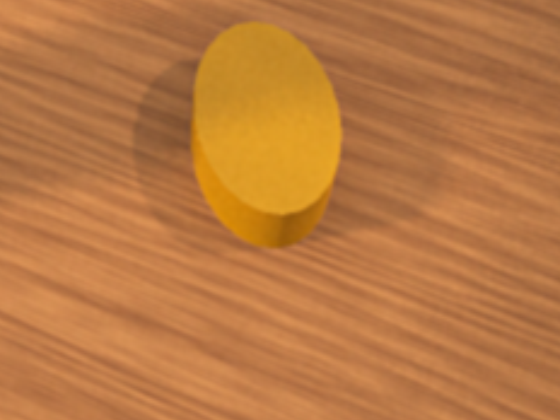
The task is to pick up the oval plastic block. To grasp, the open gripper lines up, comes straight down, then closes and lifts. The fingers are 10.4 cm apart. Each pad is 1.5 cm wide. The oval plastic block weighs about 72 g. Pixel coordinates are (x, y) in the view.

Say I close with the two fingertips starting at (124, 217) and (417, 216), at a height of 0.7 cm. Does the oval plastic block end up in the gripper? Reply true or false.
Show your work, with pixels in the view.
Way in: clear.
The fingers overlap it by 1.4 cm from their tips.
Width at the pads: 3.9 cm
Once gripped, the pads press on it about 25° from head-on.
Weight: about 72 g
Center of mass: (263, 130), 3.8 cm horizontally from the middle of where it's gripped
The pads can hold that.
Answer: true
